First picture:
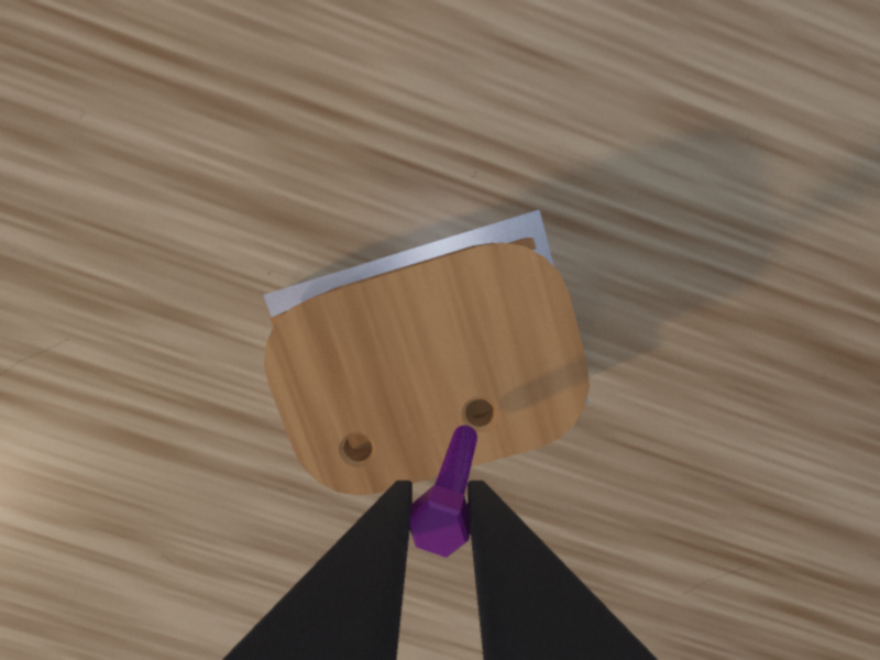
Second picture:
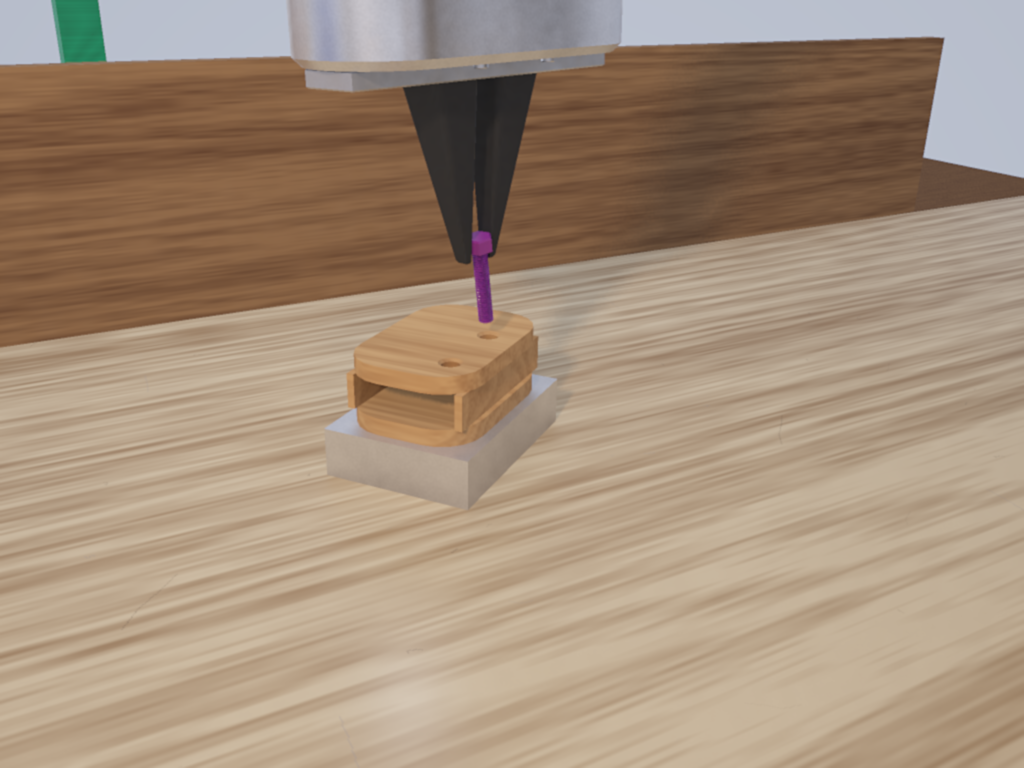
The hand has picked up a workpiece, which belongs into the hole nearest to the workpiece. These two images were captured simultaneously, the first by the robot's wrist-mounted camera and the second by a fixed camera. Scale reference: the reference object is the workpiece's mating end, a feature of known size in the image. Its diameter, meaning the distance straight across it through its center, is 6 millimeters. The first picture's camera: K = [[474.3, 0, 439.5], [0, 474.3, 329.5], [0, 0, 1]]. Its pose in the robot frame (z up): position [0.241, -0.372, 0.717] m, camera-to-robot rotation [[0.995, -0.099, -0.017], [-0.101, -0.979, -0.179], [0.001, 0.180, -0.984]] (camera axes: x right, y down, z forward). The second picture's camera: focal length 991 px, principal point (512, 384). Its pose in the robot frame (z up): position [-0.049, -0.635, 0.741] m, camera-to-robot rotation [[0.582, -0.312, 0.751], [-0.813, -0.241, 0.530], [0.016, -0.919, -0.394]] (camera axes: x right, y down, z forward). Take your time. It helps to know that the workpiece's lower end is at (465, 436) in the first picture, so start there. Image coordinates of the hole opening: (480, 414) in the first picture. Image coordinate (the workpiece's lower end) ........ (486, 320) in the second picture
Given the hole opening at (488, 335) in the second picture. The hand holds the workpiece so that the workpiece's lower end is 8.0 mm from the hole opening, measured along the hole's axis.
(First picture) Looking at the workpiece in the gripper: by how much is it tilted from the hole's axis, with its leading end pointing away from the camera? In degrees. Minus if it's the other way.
-1

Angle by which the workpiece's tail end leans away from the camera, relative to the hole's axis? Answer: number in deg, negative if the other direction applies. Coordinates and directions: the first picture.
1

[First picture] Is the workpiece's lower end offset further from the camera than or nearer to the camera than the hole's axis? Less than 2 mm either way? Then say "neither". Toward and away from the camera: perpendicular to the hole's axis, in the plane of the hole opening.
neither

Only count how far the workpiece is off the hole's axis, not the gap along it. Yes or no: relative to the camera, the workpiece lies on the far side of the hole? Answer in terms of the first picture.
Yes

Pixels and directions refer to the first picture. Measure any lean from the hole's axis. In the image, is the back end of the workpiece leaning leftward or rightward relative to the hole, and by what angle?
Leftward, 11°

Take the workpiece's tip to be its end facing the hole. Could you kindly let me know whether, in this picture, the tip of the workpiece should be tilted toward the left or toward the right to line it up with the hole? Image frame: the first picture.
The tip should be tilted toward the left.

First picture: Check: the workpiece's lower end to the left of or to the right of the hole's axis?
left

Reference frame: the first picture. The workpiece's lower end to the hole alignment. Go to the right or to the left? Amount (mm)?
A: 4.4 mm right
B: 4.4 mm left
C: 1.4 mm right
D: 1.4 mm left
A
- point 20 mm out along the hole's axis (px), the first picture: (488, 448)
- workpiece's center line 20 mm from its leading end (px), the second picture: (481, 273)
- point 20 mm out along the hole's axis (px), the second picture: (489, 286)
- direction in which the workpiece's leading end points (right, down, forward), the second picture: [0.07, 0.84, 0.54]
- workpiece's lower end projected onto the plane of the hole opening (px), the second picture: (486, 339)
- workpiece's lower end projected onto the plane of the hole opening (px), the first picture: (463, 423)

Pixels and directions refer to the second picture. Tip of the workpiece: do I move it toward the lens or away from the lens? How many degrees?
Toward the lens, 10°

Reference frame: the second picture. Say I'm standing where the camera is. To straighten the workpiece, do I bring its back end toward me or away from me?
Away
